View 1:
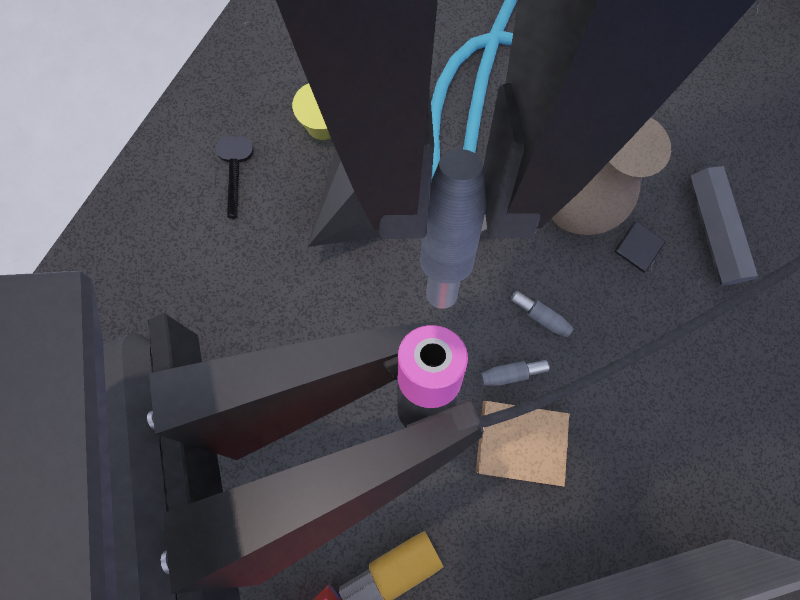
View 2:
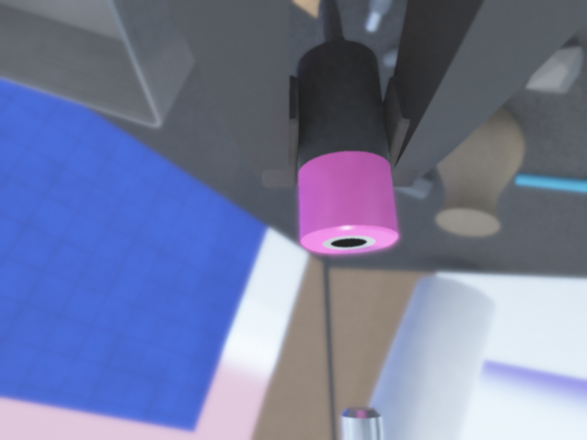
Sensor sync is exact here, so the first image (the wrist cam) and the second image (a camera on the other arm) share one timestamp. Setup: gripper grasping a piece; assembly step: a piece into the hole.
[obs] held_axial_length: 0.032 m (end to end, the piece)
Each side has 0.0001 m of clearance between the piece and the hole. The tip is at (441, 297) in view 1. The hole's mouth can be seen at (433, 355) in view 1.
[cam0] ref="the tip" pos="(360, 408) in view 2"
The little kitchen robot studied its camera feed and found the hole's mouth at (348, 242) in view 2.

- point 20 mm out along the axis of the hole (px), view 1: (440, 307)
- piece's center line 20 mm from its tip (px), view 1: (452, 225)
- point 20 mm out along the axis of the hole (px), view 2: (358, 381)
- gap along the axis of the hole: 23.4 mm
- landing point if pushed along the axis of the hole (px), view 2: (348, 242)
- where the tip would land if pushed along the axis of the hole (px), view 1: (433, 355)
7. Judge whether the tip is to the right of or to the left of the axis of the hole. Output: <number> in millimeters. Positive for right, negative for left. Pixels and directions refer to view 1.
0.0
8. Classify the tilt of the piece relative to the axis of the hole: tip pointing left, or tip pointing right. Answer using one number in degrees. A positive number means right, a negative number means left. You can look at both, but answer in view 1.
0
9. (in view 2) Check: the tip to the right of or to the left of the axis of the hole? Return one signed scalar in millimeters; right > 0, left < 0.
0.0
